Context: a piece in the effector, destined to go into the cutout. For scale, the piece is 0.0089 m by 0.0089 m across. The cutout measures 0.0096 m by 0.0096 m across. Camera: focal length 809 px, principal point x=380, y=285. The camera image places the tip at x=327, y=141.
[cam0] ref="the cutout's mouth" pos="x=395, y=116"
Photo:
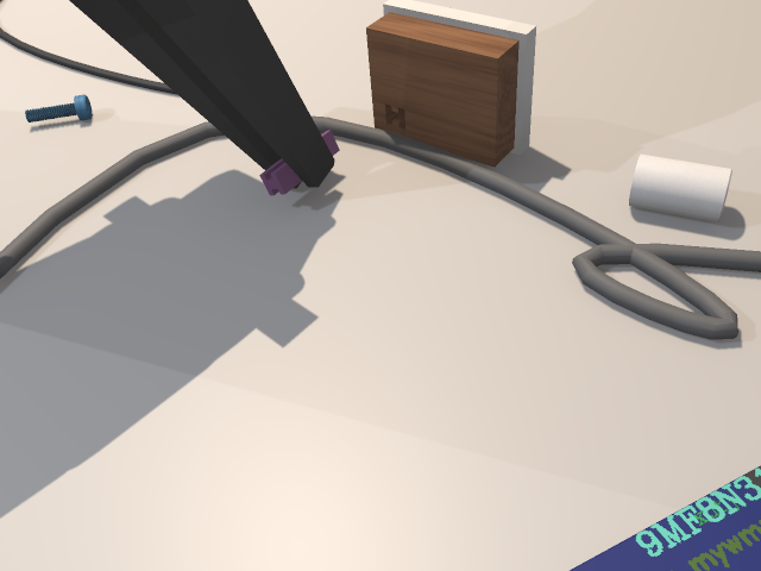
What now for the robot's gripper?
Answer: Roll the piece 23° clockwise, as seen from its tail end. Move the piece 9.2 mm down in the image and 9.9 mm closer to the camera. Then push it straight in.
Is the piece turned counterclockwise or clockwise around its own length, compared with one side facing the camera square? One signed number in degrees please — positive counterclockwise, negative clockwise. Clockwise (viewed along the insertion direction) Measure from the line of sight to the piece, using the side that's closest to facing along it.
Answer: -20
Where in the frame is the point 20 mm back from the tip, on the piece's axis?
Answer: x=296, y=166
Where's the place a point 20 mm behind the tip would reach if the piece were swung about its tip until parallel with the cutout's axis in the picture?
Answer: x=296, y=166
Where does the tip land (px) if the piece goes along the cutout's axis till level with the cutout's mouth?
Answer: x=368, y=109
